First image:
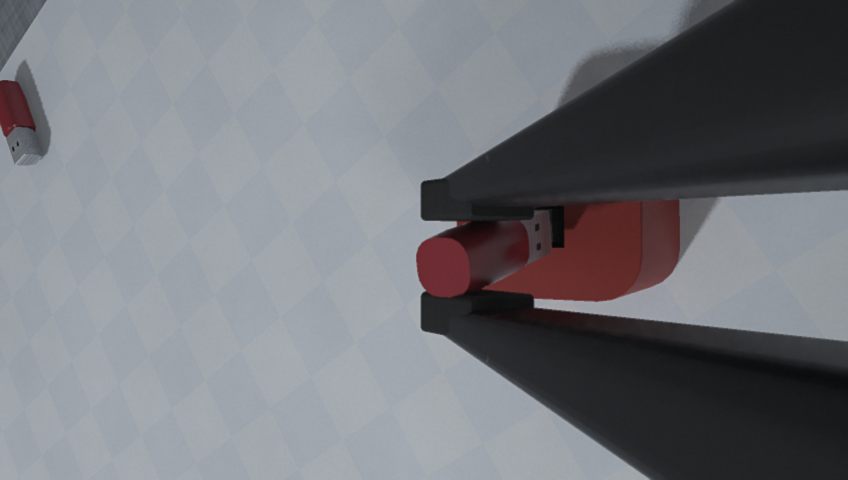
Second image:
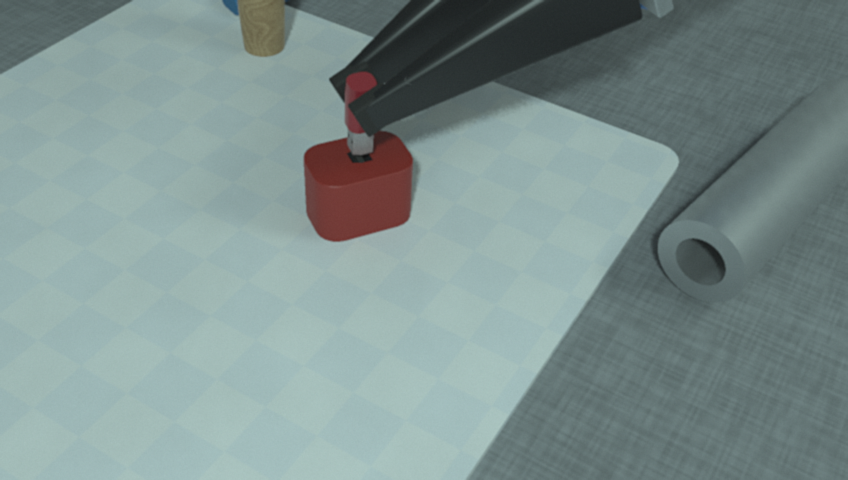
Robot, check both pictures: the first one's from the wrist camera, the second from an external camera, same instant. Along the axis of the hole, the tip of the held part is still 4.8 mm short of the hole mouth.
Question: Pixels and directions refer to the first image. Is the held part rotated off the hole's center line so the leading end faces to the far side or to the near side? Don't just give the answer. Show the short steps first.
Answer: Leading end at (533, 231)
30 mm back along its center line: (449, 264)
If it were straight, that would be at (453, 237)
The difference has a component of 6.4 px to the far side
At about 5.52 px/mm, that's 6.4 / 5.52 = 1.2 mm
Its back end leans asin(1.2 / 30) = 2° that way, so its leading end points to the near side
Final answer: near side
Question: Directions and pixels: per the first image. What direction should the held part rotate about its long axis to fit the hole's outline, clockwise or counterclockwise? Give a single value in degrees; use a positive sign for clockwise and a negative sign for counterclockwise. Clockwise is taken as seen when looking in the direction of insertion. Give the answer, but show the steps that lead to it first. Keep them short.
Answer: Across its leading end, its midline runs from (531, 210) to (535, 252)
Matched to the hole, that would run from (531, 210) to (535, 252)
So it's rolled about 0°
Final answer: 0
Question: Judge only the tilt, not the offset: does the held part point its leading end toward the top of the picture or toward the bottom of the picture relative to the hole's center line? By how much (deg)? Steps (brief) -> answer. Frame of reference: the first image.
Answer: Leading end at (533, 231)
30 mm back along its center line: (449, 264)
If it were straight, that would be at (453, 237)
The difference has a component of 27.2 px toward the bottom of the picture
At about 6.41 px/mm, that's 27.2 / 6.41 = 4.2 mm
Its back end leans asin(4.2 / 30) = 8° that way, so its leading end points toward the top of the picture
Final answer: up, 8°
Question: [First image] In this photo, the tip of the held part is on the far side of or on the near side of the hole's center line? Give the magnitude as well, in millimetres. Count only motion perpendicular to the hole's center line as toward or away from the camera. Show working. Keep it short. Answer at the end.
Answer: The first image: leading end at (533, 231), hole at (545, 225)
The second image: leading end at (359, 147), hole at (359, 155)
Let g be the gap along the axis, d the offset away from the first image's camera, and s the offset downward in the first image
s ≈ 0.9 mm
In the first image it looks 2.3 mm out along the axis: 0.4 g + 0.92 d - 0.01 s = 2.3
In the second image it looks 3.1 mm out along the axis: 0.79 g - 0.26 d - 0.56 s = 3.1
Solving: g = 4.7 mm, d = 0.5 mm
Final answer: far side, 0.5 mm
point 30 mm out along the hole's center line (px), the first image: (469, 230)
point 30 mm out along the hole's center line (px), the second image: (359, 88)
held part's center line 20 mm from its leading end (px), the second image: (360, 107)
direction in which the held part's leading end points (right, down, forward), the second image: [-0.08, 0.62, 0.78]
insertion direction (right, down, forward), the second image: [-0.05, 0.73, 0.68]
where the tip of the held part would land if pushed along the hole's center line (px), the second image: (359, 157)
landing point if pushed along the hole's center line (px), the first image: (543, 230)
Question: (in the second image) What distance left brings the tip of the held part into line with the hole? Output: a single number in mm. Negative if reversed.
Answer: 0.0
